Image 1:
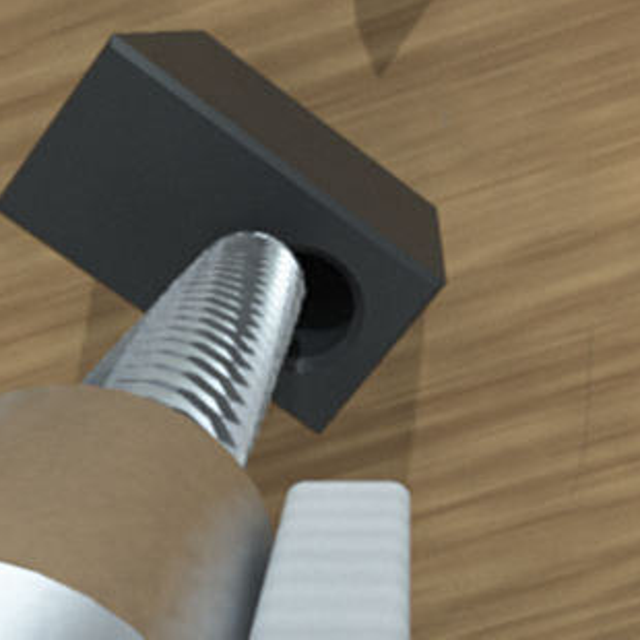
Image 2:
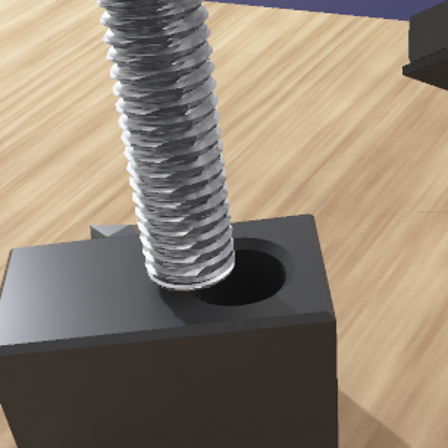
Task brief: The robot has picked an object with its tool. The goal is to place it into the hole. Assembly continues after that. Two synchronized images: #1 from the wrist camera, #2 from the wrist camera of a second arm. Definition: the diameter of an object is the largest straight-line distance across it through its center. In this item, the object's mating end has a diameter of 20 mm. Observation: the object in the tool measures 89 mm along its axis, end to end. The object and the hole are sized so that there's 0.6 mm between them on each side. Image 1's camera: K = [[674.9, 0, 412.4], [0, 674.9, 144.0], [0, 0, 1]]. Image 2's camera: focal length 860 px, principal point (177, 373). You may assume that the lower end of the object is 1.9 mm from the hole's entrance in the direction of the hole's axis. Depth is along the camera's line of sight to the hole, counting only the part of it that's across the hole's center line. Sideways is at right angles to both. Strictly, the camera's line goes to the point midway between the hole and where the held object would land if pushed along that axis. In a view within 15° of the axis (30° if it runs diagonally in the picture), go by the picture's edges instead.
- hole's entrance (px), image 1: (296, 310)
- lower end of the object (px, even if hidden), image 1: (249, 283)
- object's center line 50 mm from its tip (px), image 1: (159, 435)
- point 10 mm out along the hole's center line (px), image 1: (286, 334)
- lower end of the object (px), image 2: (191, 268)
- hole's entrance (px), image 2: (237, 270)
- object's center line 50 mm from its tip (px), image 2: (157, 36)
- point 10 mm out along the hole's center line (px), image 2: (233, 232)
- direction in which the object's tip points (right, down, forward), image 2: [0.14, 0.78, 0.61]
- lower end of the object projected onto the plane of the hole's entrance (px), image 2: (192, 275)
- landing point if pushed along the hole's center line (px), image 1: (252, 279)
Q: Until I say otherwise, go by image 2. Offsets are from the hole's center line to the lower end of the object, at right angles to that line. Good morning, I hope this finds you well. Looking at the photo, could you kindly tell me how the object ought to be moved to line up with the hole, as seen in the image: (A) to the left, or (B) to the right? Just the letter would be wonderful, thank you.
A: B
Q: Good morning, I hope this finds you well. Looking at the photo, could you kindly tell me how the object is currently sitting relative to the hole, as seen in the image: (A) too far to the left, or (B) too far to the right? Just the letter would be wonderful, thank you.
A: A
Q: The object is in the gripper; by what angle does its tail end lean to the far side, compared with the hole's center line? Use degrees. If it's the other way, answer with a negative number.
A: 4
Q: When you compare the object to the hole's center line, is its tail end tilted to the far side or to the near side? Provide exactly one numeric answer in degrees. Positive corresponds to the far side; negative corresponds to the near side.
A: 4
